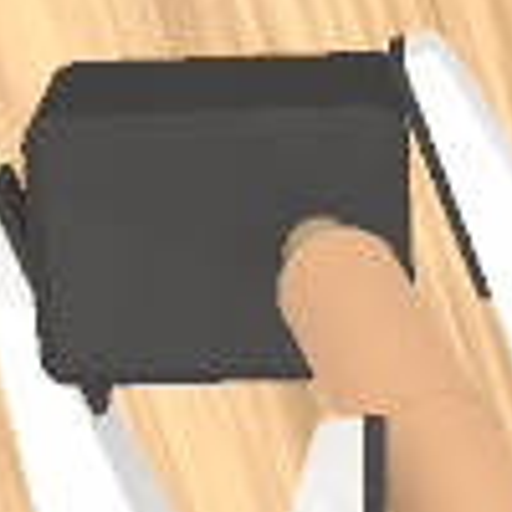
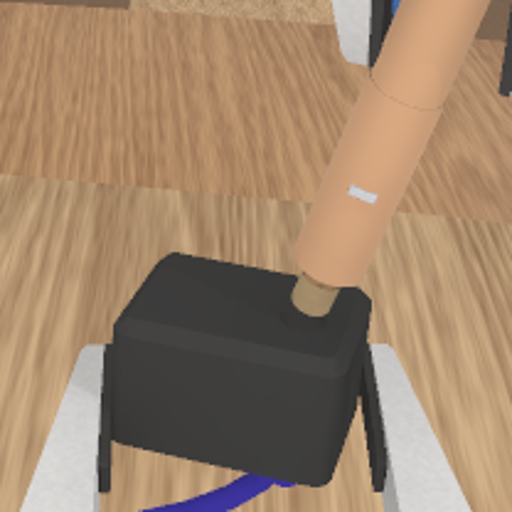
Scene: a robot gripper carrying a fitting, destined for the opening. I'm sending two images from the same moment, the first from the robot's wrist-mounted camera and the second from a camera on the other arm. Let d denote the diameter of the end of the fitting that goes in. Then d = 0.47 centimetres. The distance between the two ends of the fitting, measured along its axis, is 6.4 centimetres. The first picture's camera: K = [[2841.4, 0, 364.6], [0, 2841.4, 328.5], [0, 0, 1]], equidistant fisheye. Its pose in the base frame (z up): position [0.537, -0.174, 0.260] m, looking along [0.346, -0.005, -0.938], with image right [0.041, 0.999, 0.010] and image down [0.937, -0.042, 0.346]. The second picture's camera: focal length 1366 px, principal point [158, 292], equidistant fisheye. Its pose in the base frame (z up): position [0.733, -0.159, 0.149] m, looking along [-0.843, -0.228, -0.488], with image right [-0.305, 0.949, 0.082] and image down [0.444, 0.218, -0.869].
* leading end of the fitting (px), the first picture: [316, 246]
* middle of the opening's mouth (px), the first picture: [315, 272]
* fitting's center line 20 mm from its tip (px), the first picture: [392, 378]
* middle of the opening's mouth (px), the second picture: [303, 319]
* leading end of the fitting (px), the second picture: [310, 302]
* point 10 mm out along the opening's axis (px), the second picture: [312, 239]
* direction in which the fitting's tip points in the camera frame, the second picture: [-0.27, 0.73, 0.63]
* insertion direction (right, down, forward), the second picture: [-0.05, 0.87, 0.48]
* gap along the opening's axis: 1 mm
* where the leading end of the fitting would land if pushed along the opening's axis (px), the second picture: [309, 310]
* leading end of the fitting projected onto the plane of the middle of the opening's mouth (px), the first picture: [317, 242]
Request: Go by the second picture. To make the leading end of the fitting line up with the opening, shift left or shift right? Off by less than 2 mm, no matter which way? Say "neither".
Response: neither
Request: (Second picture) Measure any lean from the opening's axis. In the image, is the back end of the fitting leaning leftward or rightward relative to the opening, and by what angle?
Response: Rightward, 14°
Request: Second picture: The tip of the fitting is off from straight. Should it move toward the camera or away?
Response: toward
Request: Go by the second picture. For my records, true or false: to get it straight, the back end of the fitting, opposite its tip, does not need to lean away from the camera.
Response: False
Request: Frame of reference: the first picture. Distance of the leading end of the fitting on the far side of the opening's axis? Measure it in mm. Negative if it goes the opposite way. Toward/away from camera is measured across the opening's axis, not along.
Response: -2
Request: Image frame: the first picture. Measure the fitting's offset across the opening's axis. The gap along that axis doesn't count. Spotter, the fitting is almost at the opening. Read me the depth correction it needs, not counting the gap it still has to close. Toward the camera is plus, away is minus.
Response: -2 mm
